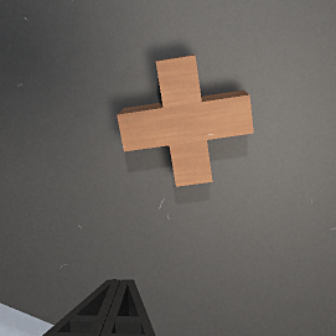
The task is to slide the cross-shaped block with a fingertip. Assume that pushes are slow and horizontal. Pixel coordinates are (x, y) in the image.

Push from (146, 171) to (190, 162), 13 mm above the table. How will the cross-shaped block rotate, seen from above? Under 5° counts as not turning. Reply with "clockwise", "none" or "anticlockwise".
anticlockwise
